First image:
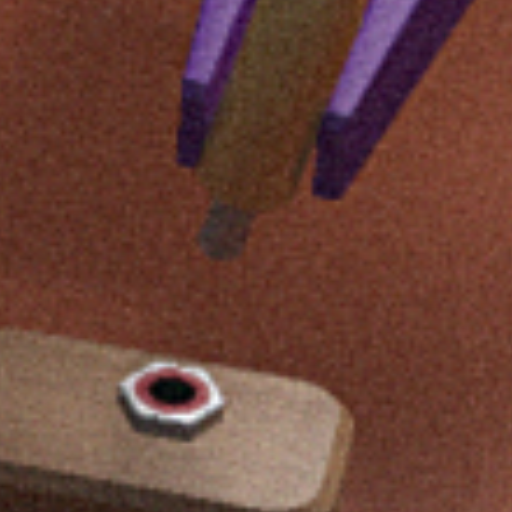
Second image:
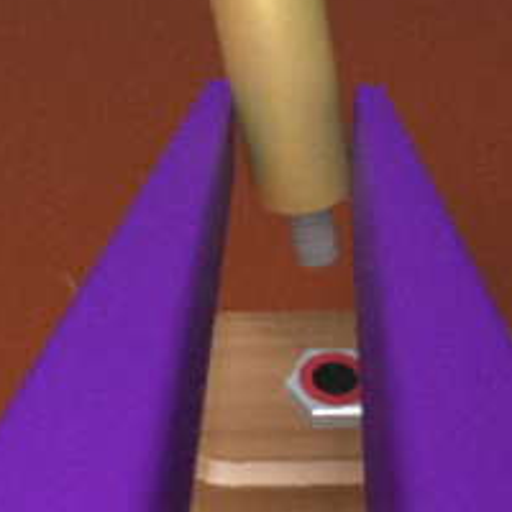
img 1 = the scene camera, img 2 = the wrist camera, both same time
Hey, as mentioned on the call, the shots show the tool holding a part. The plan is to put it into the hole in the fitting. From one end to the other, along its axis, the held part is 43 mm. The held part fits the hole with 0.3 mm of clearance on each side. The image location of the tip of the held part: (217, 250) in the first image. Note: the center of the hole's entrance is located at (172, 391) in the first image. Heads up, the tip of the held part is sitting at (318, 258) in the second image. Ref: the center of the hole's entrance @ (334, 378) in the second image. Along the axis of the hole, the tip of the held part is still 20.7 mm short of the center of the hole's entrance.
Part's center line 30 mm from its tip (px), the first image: (294, 51)
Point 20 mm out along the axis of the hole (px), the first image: (189, 254)
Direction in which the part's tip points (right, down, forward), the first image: [-0.22, 0.69, 0.69]
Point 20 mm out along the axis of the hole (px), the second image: (343, 258)
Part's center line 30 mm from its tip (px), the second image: (275, 40)
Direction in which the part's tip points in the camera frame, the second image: [0.19, 0.87, 0.45]
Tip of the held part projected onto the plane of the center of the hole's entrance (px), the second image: (311, 383)
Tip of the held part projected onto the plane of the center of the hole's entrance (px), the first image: (199, 392)

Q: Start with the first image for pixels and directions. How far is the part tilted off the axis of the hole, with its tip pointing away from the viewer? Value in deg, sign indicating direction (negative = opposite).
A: 3

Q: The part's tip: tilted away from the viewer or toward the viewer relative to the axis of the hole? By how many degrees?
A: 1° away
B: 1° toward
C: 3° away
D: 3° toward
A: C

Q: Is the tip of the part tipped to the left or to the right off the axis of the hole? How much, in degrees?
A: Left, 11°

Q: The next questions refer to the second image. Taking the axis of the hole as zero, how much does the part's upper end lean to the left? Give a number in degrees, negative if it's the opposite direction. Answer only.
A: 12

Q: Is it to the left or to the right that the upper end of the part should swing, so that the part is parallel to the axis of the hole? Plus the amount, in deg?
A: Right, 12°
